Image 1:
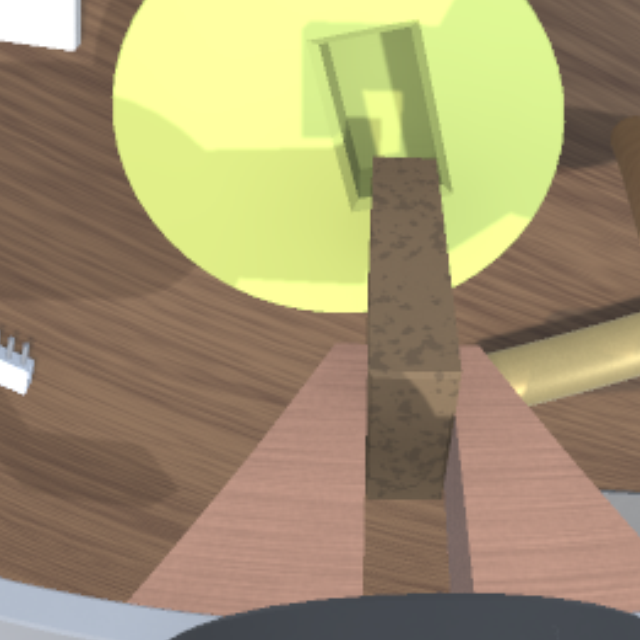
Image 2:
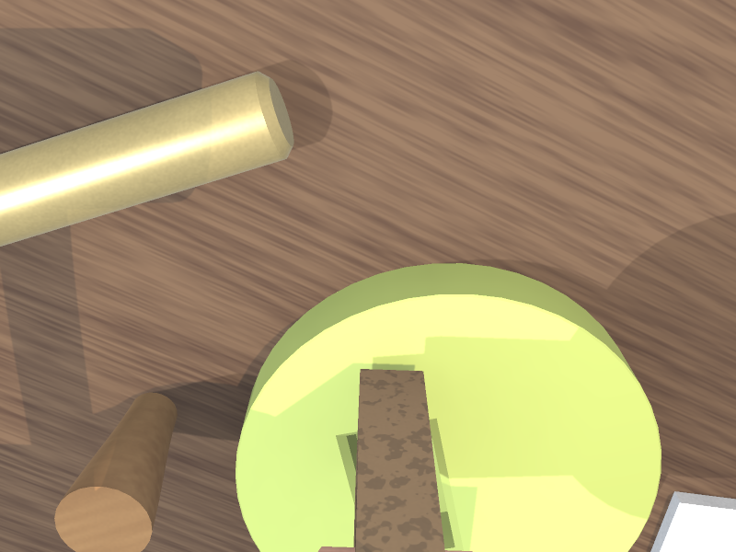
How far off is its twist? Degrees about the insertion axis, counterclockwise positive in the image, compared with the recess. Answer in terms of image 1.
-14

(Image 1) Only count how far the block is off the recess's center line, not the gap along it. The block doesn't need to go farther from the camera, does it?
No, it doesn't.

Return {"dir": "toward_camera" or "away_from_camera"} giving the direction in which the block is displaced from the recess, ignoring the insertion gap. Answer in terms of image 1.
{"dir": "away_from_camera"}

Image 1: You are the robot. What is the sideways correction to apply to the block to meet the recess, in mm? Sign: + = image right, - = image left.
-3 mm

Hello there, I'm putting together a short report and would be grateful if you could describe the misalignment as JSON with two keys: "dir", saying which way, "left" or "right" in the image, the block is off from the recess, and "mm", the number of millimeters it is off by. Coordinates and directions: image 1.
{"dir": "right", "mm": 3}

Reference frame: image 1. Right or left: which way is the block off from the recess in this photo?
It's off to the right.
